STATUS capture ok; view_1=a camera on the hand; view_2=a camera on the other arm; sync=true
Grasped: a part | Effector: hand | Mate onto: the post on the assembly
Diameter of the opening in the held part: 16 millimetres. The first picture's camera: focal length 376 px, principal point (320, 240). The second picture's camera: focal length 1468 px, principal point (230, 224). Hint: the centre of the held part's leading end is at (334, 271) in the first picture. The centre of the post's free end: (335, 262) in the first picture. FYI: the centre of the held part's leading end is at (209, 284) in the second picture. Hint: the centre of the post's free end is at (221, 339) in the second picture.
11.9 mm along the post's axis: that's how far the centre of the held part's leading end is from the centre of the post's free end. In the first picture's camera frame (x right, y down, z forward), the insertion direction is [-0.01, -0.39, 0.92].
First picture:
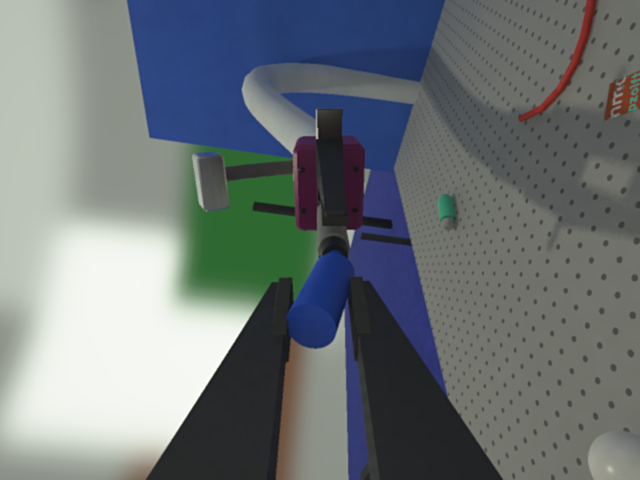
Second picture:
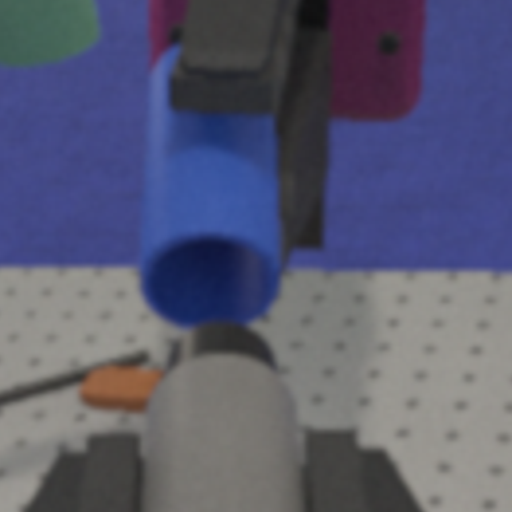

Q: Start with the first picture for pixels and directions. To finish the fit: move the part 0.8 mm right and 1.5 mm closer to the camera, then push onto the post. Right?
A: Not yet. That move goes the wrong way. Swing the part's tail end 14 degrees right, pivoting on its leading end. Shift the part 0.8 mm right and 1.5 mm farther from the camera. Then guide it straight on.
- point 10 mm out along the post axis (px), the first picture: (336, 272)
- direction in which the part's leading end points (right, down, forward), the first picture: [0.23, -0.38, 0.89]
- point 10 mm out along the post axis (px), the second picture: (220, 297)
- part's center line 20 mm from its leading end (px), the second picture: (210, 185)
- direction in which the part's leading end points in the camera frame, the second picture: [0.01, 0.66, -0.75]
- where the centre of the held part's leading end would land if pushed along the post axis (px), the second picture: (209, 332)
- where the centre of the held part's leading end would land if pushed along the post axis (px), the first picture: (333, 260)
